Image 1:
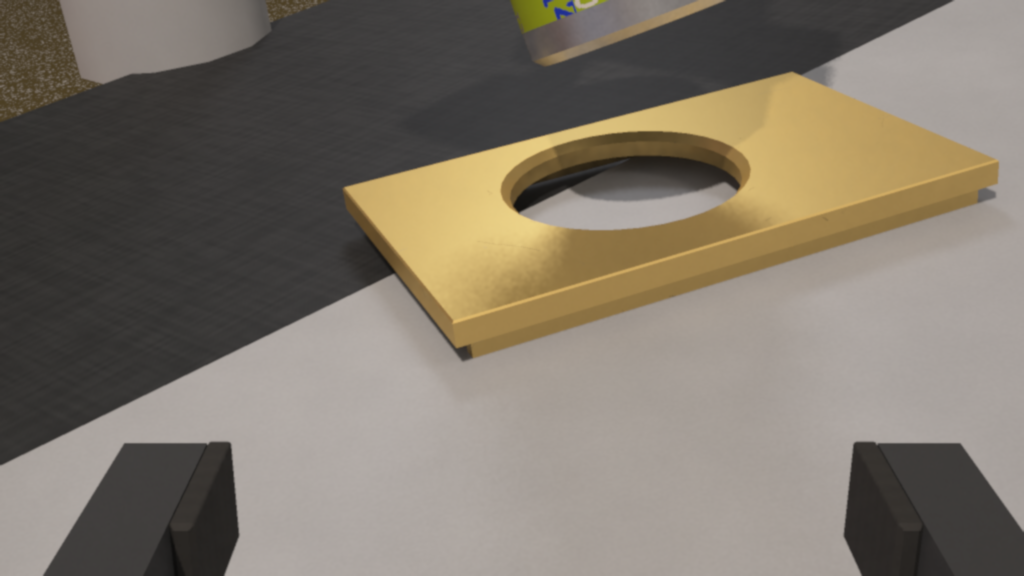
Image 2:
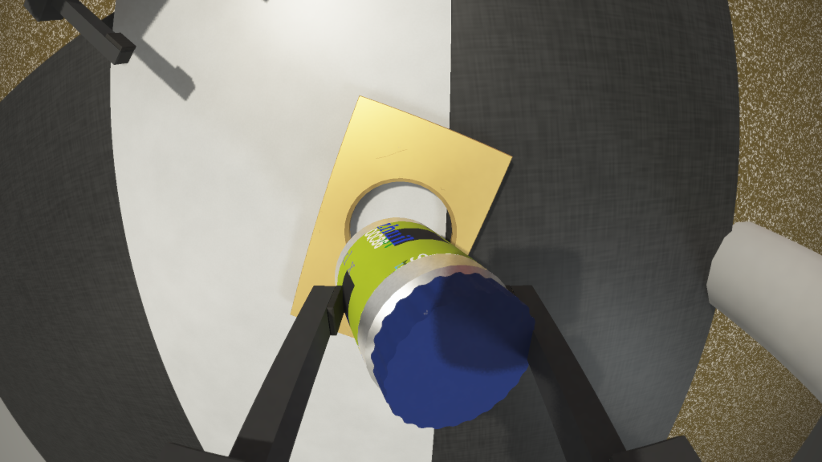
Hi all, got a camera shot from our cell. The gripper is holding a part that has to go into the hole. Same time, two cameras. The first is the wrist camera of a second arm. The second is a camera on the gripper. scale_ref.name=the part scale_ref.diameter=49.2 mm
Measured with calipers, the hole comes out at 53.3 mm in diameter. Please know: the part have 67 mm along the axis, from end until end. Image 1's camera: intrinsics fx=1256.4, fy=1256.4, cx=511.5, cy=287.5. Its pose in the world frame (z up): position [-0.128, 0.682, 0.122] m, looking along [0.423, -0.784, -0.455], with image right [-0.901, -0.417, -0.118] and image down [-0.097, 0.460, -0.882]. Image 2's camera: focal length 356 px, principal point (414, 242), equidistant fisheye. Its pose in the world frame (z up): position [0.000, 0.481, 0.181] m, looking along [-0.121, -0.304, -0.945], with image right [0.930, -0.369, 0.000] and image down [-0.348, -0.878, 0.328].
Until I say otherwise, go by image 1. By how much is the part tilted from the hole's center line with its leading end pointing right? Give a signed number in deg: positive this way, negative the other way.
15
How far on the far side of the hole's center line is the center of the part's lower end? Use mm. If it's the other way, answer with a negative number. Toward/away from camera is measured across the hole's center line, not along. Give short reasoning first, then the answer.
Image 1: leading end at (640, 30), hole at (624, 176)
Image 2: leading end at (391, 272), hole at (400, 234)
Let g be the gap along the axis, d the offset away from image 1's camera, and s the offset to the right in image 1
s ≈ 6.3 mm
In image 1 it looks 31.5 mm out along the axis: 0.92 g + 0.38 d = 31.5
In image 2 it looks -1.7 mm across the axis (right is positive): 0.78 d - 0.63 s = -1.7
Solving: g = 33.0 mm, d = 2.9 mm
Final answer: 2.9
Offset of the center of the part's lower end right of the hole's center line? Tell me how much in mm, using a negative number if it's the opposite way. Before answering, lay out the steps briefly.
Leading end at (640, 30), hole at (624, 176)
Gap along the axis ≈ 32.9 mm
Pushed straight in, it lands at (650, 169)
Its miss has a component of 27.3 px right
Scale that way ≈ 4.36 px/mm
Offset = 27.3 / 4.36 = 6.3 mm
Final answer: 6.3
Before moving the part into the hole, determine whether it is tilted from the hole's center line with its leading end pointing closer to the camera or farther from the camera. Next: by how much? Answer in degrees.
15 degrees closer
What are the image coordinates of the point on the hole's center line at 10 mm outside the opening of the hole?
(620, 135)
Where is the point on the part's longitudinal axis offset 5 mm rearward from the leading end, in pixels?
(633, 8)
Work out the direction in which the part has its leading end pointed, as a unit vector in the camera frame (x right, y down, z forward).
[0.35, 0.92, 0.18]
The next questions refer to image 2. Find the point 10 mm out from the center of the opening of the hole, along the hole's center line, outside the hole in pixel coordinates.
(399, 240)
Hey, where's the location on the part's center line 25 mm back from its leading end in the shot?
(412, 298)
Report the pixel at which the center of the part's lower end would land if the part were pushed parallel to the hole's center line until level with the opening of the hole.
(395, 246)
